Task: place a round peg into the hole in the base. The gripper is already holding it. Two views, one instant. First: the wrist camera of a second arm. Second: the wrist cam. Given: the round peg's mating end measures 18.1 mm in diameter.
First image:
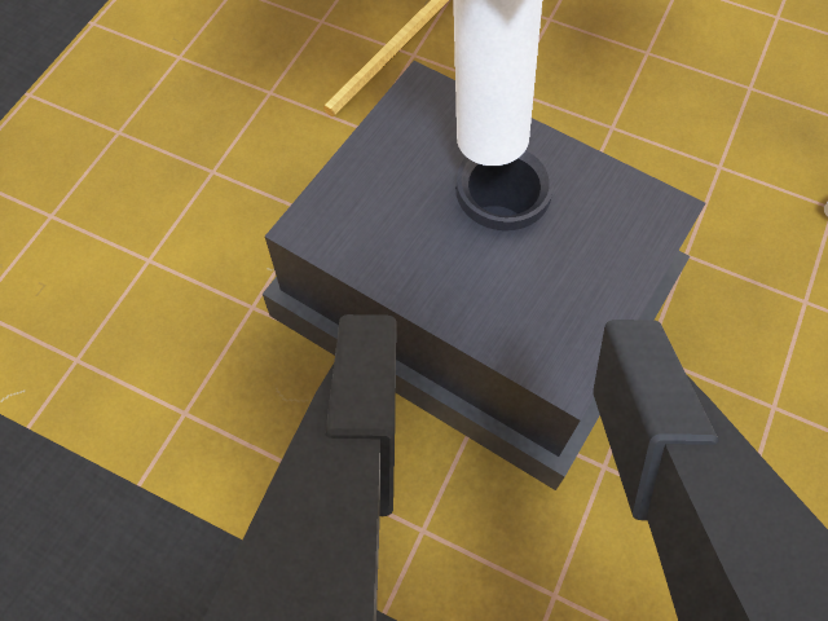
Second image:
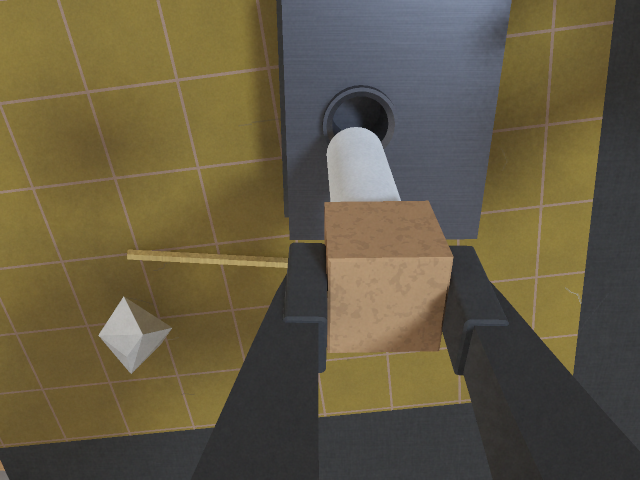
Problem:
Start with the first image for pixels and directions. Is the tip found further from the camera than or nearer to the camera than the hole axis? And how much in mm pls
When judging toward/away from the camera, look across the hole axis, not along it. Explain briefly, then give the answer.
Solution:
The first image: tip at (493, 136), hole at (505, 180)
The second image: tip at (354, 154), hole at (360, 126)
Let g be the gap along the axis, d the offset away from the first image's camera, and s the offset to the right in the first image
s ≈ -4.9 mm
In the first image it looks 10.2 mm out along the axis: 0.59 g + 0.81 d + 0.02 s = 10.2
In the second image it looks -4.3 mm across the axis (right is positive): -1.0 d - 0.08 s = -4.3
Solving: g = 11.0 mm, d = 4.7 mm
=> 4.7 mm further
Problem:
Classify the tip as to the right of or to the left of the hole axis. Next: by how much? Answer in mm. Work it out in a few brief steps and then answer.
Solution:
Tip at (493, 136), hole at (505, 180)
Gap along the axis ≈ 11.0 mm
Pushed straight in, it lands at (489, 163)
Its miss has a component of 18.8 px to the left
Scale that way ≈ 3.83 px/mm
Offset = 18.8 / 3.83 = 4.9 mm
=> 4.9 mm left
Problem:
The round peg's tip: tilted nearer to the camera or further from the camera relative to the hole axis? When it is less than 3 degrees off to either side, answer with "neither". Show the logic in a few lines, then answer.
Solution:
Tip at (493, 136)
30 mm back along its center line: (496, 46)
If it were straight, that would be at (506, 49)
The difference has a component of 1.3 px further from the camera
At about 3.44 px/mm, that's 1.3 / 3.44 = 0.4 mm
Its back end leans asin(0.4 / 30) = 1° that way, so its tip points nearer to the camera
=> neither
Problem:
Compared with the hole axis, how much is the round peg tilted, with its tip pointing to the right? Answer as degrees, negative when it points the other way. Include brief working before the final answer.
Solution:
Tip at (493, 136)
30 mm back along its center line: (496, 46)
If it were straight, that would be at (506, 49)
The difference has a component of 10.3 px to the left
At about 4.59 px/mm, that's 10.3 / 4.59 = 2.2 mm
Its back end leans asin(2.2 / 30) = 4° that way, so its tip points to the right
=> 4
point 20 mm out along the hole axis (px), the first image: (514, 131)
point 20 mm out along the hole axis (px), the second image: (365, 143)
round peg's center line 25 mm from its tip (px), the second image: (361, 187)
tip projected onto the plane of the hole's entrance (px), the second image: (352, 144)
